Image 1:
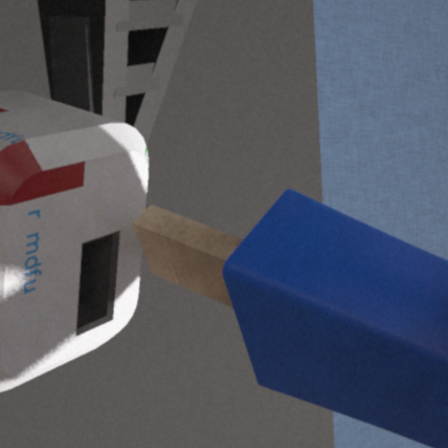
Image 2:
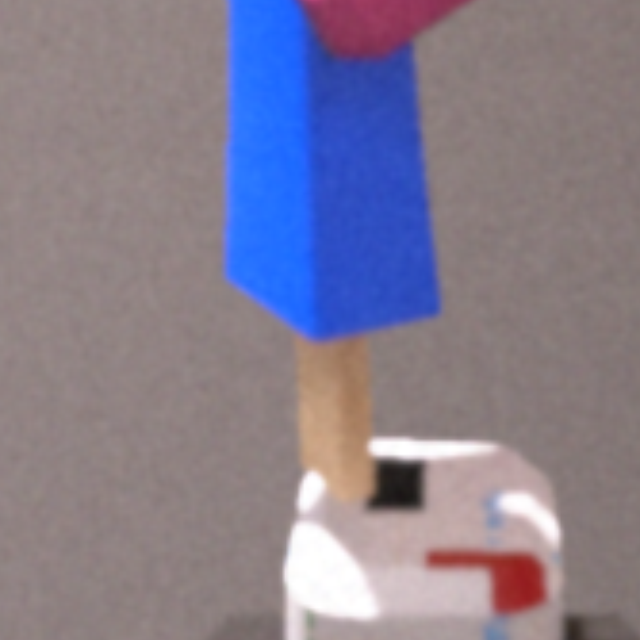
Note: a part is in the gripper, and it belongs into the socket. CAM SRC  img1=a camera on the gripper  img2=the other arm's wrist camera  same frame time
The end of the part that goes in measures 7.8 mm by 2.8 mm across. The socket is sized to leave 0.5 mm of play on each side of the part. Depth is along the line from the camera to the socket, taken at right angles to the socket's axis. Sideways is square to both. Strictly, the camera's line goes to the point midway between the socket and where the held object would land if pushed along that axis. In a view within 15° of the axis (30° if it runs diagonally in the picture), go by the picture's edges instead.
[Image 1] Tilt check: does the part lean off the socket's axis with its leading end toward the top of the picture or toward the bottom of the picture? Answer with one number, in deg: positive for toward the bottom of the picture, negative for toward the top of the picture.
-1
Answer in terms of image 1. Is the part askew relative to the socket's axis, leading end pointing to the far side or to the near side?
Near side
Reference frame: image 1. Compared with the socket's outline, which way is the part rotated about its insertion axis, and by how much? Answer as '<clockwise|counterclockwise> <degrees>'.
counterclockwise 30
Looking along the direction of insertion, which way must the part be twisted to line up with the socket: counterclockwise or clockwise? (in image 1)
clockwise
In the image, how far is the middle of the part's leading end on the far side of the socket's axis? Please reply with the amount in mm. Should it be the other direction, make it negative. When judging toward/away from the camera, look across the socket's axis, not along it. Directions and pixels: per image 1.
1.8
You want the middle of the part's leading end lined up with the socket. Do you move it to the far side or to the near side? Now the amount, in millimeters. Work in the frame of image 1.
Near side, 1.8 mm
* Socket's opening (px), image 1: [98, 282]
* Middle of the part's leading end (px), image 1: [150, 239]
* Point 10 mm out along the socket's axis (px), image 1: [173, 315]
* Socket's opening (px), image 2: [396, 481]
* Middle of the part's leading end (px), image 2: [337, 480]
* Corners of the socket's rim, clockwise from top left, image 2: [376, 455], [421, 455], [418, 508], [370, 507]
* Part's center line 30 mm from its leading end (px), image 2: [321, 112]
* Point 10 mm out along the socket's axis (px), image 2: [396, 366]
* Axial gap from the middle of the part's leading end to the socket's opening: 2.1 mm
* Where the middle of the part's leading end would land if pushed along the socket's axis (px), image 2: [337, 504]
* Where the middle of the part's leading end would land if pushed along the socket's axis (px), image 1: [136, 233]
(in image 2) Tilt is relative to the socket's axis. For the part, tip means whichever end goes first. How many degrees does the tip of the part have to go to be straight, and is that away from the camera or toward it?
2°, away from the camera
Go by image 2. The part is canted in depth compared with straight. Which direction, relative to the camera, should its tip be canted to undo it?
Away from the camera
